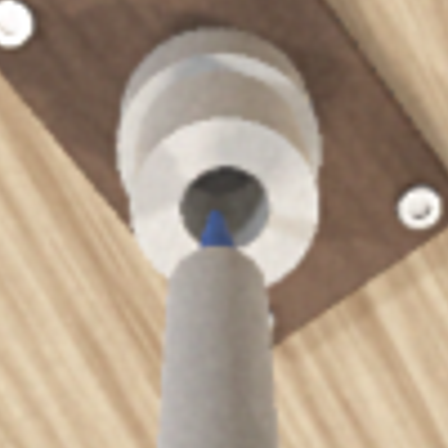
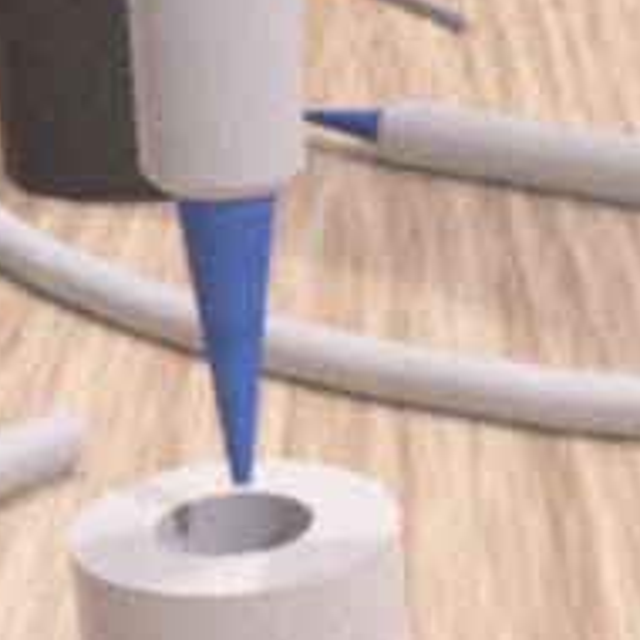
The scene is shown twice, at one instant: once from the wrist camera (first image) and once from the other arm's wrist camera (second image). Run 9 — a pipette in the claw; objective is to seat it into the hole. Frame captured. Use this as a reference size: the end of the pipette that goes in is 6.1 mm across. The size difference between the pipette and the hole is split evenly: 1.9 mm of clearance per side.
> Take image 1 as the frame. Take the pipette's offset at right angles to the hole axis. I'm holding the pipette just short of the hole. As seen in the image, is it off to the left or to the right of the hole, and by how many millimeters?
To the left, 1 mm
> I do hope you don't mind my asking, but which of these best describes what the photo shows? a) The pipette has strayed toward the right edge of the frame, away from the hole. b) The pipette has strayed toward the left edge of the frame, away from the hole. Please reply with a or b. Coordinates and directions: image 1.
b
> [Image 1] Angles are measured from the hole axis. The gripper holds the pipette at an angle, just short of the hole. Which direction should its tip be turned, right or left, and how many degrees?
Left, 2 degrees
